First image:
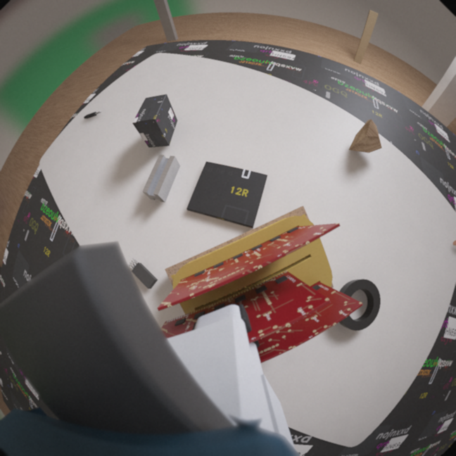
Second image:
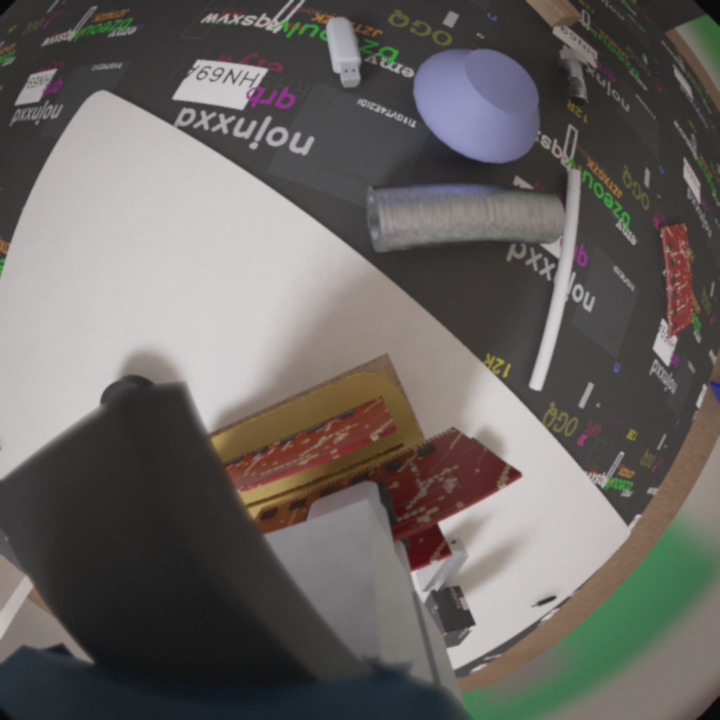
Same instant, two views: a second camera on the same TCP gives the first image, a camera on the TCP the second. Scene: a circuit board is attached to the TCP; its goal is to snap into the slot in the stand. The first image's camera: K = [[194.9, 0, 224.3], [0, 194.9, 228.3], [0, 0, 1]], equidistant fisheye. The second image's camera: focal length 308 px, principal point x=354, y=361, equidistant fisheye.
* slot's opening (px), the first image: x=254, y=284
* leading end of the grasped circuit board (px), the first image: x=224, y=300
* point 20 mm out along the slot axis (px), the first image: x=259, y=292
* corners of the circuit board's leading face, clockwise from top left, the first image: x=168, y=320, x=283, y=271, x=284, y=273, x=169, y=321
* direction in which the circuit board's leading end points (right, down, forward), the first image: [0.00, 0.00, 1.00]
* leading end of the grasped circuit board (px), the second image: x=355, y=473
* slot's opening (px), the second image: x=309, y=484
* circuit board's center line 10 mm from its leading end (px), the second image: x=355, y=482
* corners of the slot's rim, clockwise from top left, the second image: x=231, y=509, x=398, y=445, x=399, y=449, x=233, y=512
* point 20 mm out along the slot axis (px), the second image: x=301, y=503
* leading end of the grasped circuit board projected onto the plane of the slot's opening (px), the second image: x=355, y=467
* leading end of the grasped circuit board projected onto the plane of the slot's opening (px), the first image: x=224, y=296
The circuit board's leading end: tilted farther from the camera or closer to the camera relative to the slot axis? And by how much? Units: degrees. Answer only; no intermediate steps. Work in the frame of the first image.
closer, 1 degree
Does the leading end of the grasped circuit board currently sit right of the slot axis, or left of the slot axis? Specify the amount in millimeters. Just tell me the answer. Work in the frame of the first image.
left, 23.3 mm
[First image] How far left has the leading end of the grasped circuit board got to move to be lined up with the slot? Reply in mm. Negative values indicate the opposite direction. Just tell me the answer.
-23.3
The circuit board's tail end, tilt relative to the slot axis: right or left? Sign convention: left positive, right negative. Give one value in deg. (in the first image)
1
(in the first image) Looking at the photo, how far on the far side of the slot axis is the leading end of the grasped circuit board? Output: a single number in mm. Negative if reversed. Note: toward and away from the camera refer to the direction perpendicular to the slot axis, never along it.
2.7
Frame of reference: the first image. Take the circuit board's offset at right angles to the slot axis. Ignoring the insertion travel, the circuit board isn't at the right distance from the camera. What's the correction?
Bring it closer to the camera.
